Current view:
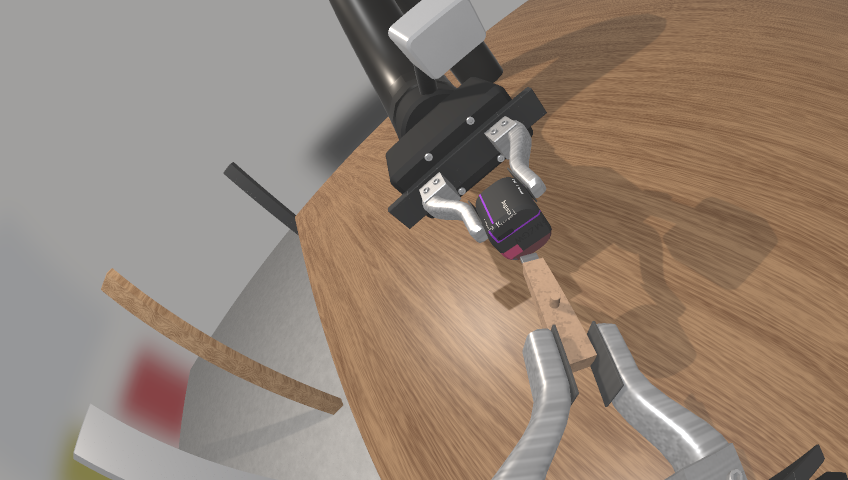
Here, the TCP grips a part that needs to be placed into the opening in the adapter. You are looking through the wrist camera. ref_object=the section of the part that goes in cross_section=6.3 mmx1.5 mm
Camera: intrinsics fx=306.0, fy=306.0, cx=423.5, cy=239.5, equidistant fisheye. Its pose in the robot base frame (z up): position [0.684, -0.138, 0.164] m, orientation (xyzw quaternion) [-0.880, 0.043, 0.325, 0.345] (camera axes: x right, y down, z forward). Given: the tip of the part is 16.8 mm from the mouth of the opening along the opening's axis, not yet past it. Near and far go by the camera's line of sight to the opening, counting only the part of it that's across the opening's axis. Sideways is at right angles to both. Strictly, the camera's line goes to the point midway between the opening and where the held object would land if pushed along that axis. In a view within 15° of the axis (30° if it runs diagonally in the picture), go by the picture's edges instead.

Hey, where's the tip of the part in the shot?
(528, 255)
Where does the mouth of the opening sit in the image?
(506, 234)
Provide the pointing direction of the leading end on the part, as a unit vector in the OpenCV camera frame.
[-0.09, -0.63, 0.77]
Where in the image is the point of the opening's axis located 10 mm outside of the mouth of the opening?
(513, 251)
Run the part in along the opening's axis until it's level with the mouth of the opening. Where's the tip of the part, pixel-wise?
(513, 226)
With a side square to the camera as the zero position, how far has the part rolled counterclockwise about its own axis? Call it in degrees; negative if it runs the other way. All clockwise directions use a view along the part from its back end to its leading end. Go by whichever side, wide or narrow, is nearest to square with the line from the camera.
-18
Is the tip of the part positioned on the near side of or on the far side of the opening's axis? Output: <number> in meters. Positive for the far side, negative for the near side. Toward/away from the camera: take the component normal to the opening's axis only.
-0.002
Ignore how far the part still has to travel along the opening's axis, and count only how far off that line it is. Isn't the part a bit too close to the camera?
Yes
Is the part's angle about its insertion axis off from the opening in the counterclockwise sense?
No.
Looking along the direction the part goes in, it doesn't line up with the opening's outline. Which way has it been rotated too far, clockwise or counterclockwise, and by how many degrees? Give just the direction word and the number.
clockwise 27
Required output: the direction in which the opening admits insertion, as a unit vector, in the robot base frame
[-0.30, 0.95, 0.01]
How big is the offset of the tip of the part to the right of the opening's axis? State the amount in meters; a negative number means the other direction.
+0.004
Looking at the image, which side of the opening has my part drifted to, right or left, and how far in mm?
Right, 4 mm
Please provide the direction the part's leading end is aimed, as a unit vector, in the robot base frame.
[-0.30, 0.95, 0.00]
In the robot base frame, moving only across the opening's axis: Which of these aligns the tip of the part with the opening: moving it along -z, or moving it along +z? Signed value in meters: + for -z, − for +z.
+0.001
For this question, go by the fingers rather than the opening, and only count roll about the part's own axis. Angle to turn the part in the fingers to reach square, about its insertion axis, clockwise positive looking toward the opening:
+12°
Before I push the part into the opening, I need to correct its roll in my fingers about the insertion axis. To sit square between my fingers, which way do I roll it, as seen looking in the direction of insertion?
Clockwise
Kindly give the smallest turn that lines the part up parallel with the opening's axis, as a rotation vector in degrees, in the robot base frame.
[1, 0, 0]
